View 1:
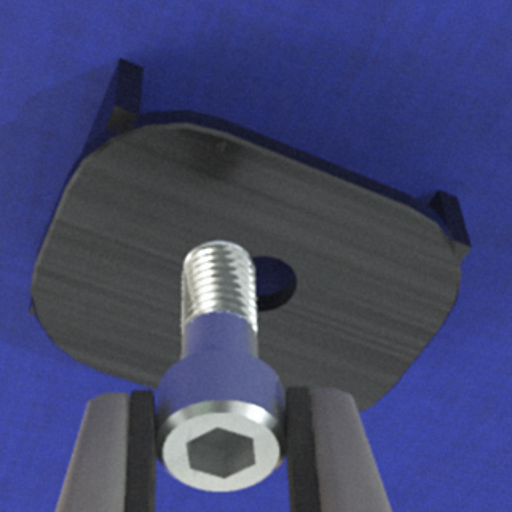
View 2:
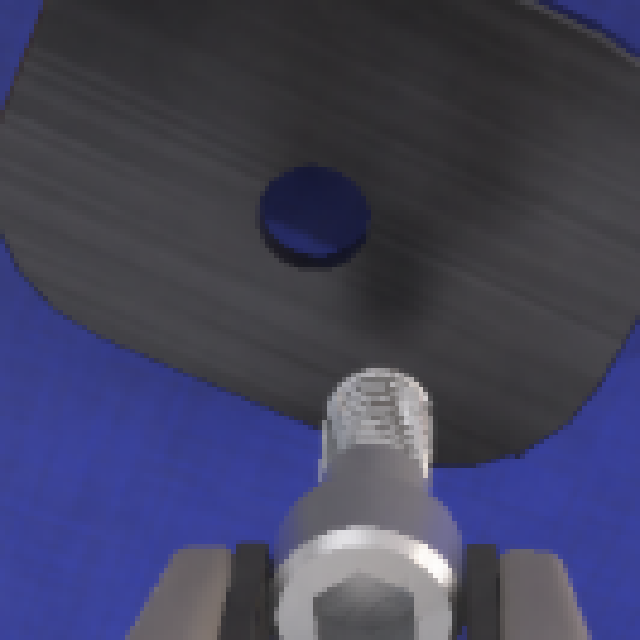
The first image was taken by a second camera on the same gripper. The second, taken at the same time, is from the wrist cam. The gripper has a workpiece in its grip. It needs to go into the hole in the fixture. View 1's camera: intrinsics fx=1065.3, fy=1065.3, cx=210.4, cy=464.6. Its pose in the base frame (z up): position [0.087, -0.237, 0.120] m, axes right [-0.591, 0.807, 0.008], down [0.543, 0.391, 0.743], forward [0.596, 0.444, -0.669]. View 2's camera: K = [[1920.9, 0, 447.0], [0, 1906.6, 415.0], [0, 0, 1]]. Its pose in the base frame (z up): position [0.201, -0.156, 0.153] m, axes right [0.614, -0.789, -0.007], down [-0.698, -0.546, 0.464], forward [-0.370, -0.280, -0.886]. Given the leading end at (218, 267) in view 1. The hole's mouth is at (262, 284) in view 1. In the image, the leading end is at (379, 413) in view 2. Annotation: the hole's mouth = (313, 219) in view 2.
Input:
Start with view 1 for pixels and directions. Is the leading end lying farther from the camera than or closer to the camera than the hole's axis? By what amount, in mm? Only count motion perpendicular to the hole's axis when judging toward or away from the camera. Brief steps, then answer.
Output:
View 1: leading end at (218, 267), hole at (262, 284)
View 2: leading end at (379, 413), hole at (313, 219)
Let g be the gap along the axis, d the offset away from view 1's camera, and s the offset to the right in view 1
s ≈ -5.0 mm
In view 1 it looks -2.2 mm out along the axis: 0.62 g + 0.78 d + 0.02 s = -2.2
In view 2 it looks 13.4 mm out along the axis: 0.38 g - 0.9 d + 0.21 s = 13.4
Solving: g = 11.0 mm, d = -11.4 mm
Final answer: 11.4 mm closer
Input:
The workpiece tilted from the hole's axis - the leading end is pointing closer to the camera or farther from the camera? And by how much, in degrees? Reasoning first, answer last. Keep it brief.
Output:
If it were straight, the workpiece would be seen about 38° from end-on
It's seen about 38° from end-on
Its back end leans 38 - 38 = 0°
Final answer: 0 degrees
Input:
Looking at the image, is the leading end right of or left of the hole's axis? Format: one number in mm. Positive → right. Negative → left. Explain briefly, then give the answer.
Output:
Leading end at (218, 267), hole at (262, 284)
Gap along the axis ≈ 11.0 mm
Pushed straight in, it lands at (217, 209)
Its miss has a component of 41.6 px left
Scale that way ≈ 8.25 px/mm
Offset = 41.6 / 8.25 = 5.0 mm
Final answer: -5.0
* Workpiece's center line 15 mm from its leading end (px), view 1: (219, 359)
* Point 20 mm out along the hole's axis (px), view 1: (269, 396)
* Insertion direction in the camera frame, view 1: [-0.01, -0.74, 0.67]
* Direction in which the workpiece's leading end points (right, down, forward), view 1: [0.00, -0.74, 0.67]
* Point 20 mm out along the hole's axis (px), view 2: (293, 327)
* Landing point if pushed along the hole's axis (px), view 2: (385, 349)
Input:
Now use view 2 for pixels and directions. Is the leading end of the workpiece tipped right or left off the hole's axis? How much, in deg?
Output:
0 degrees
